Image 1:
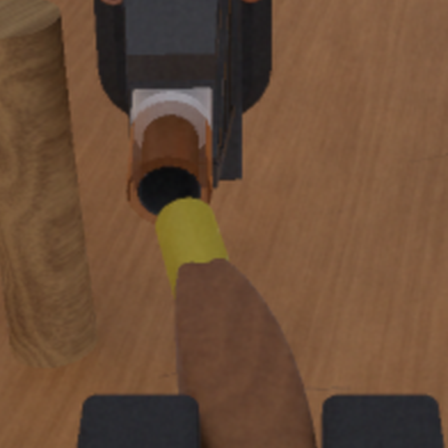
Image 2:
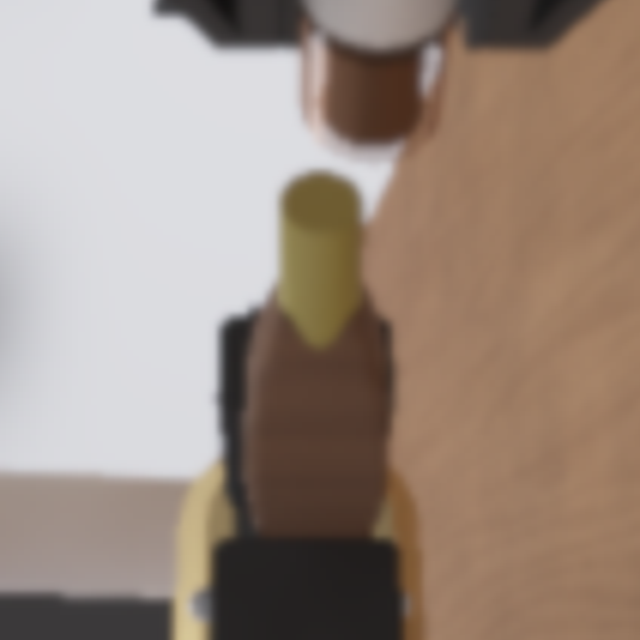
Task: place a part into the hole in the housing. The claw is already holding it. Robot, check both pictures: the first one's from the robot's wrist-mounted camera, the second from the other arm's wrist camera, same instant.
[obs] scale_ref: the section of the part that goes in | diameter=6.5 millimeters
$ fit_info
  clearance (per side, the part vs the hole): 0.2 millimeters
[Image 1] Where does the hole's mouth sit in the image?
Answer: (169, 192)
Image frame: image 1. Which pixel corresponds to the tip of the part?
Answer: (184, 221)
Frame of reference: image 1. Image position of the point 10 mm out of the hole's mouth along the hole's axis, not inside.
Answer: (167, 247)
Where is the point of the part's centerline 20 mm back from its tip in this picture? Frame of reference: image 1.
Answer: (222, 347)
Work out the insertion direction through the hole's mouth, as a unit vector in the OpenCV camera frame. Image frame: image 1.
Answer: [-0.04, -0.50, 0.87]
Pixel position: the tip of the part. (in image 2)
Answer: (321, 200)
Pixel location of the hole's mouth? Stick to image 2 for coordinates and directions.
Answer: (371, 103)
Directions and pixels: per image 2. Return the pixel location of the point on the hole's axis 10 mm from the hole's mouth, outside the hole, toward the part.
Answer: (366, 179)
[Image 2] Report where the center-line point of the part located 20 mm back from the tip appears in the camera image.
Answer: (318, 365)
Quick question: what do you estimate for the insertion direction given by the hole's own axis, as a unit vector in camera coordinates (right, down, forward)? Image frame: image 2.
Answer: [0.00, -0.64, -0.77]
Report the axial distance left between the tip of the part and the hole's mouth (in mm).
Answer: 10
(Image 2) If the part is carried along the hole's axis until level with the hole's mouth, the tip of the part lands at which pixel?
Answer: (323, 127)
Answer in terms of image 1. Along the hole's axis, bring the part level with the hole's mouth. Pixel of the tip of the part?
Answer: (185, 167)
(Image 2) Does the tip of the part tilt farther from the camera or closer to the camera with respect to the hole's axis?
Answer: Farther
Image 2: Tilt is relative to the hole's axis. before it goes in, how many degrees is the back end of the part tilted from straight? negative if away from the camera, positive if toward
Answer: +11°
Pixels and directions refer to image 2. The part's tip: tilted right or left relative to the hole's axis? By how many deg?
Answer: 1 degree left
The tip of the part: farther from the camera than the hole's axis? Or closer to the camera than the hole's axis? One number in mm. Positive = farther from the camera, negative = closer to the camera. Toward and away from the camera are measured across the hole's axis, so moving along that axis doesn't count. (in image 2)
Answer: -2
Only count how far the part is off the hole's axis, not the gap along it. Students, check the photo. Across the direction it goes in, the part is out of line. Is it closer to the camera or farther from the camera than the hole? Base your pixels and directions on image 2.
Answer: Closer
